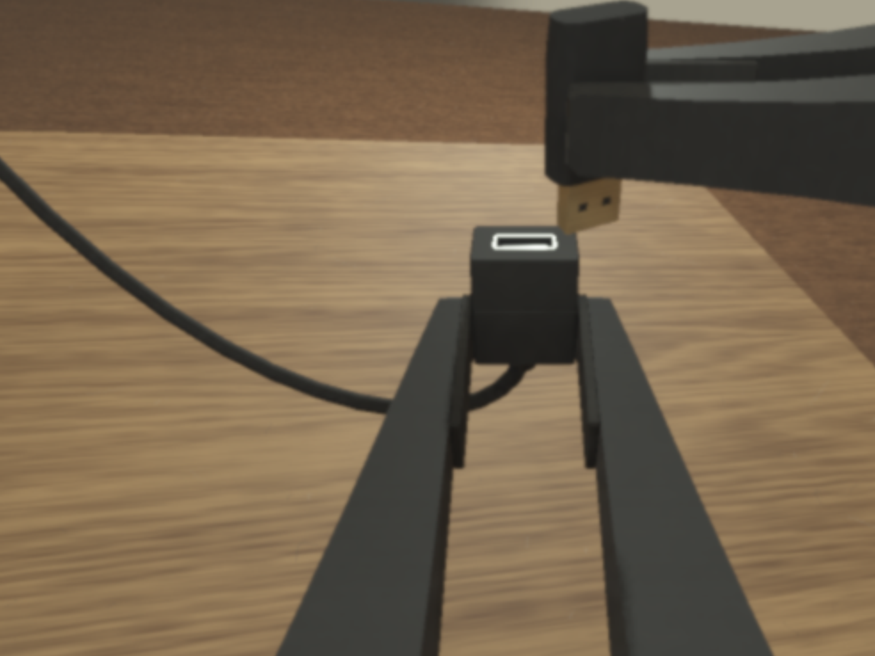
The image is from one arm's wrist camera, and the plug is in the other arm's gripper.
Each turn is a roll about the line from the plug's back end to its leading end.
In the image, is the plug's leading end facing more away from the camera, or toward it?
away
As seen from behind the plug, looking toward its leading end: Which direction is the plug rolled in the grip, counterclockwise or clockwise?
counterclockwise
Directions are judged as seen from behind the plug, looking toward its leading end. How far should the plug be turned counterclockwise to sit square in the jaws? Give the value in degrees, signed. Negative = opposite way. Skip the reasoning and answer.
-26
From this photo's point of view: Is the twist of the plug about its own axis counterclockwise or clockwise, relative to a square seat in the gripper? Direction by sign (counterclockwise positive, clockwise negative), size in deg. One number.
26
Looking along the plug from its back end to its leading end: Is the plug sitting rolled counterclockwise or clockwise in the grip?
counterclockwise
